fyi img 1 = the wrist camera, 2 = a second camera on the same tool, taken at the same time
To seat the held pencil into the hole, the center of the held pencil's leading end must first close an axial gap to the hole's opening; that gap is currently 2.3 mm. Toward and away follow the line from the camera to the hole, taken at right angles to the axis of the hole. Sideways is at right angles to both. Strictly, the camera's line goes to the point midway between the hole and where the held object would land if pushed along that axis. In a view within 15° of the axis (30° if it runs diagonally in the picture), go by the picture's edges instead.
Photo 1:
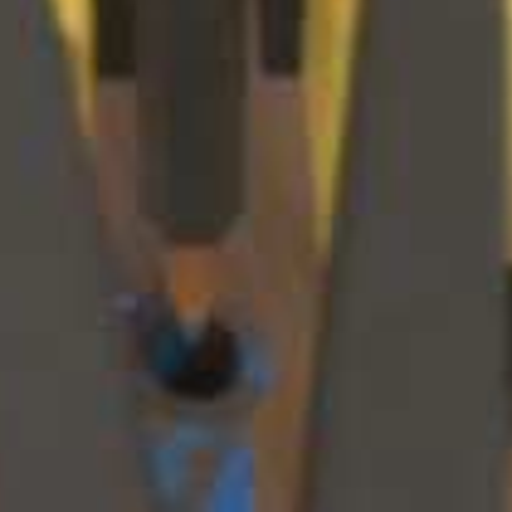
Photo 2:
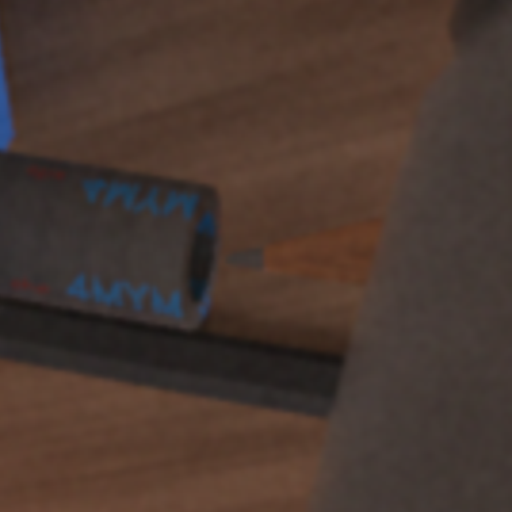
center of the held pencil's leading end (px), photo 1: (192, 338)
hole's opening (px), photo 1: (192, 352)
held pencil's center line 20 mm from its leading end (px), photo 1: (192, 168)
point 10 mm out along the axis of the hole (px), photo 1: (227, 275)
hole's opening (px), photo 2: (202, 257)
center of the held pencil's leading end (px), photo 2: (226, 259)
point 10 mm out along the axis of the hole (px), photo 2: (316, 276)
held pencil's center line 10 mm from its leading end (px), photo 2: (338, 254)
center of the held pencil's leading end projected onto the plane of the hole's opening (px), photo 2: (200, 255)
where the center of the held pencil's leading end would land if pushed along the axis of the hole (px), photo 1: (184, 355)
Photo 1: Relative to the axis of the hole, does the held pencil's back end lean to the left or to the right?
left
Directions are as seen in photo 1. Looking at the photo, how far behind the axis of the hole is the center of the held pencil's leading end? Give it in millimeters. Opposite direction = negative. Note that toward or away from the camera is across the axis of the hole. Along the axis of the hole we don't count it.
-0.5
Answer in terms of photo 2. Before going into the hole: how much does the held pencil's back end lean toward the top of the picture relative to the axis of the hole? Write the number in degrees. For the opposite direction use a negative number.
10.5
